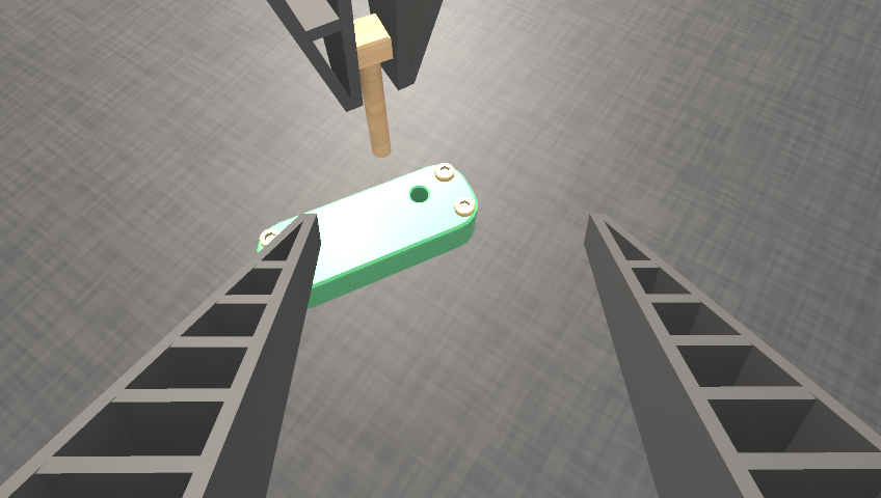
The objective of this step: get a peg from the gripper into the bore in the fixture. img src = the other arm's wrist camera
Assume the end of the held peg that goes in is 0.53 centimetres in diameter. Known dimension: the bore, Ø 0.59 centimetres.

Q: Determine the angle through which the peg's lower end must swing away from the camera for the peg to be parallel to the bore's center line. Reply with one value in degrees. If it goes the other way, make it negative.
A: 0

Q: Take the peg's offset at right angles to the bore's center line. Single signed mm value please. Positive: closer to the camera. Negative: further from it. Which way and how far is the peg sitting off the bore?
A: -1

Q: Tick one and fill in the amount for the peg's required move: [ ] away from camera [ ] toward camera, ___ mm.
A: Toward camera, 1 mm

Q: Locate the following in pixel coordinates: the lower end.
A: (381, 150)

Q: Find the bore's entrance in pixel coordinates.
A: (419, 194)

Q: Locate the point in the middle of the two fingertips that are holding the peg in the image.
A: (371, 84)

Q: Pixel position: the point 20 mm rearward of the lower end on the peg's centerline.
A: (374, 100)

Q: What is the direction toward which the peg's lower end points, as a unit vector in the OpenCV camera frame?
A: [0.00, 0.47, 0.88]

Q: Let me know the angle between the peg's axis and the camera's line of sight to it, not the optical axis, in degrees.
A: 38

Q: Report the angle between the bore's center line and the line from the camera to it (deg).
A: 34

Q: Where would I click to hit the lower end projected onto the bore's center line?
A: (416, 150)

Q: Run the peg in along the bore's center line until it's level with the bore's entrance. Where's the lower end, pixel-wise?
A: (388, 193)
